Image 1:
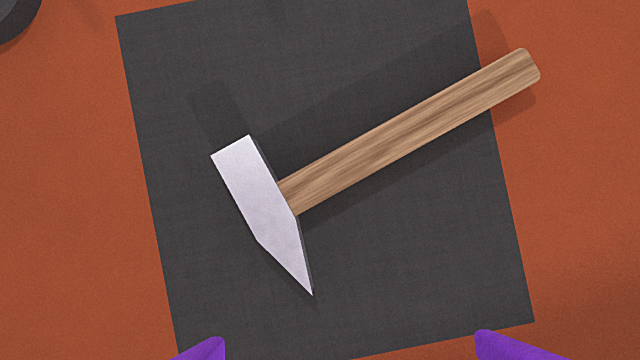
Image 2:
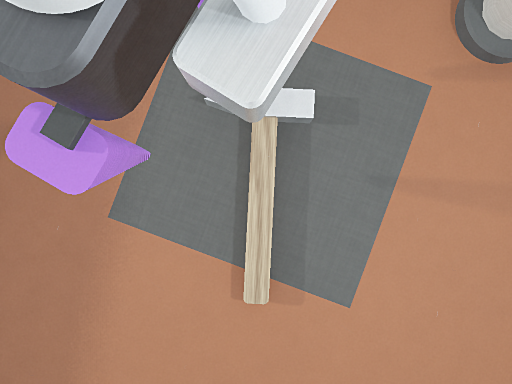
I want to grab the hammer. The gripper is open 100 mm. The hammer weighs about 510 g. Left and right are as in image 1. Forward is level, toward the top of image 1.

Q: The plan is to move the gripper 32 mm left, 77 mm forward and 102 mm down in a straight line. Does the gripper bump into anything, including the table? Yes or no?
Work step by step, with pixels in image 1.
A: Path of the gripper's tip: (349, 346) to (290, 167)
Height above the table: 106 mm to 3 mm
After 116 mm, a finger hits the hammer at (375, 170).
Answer: Yes
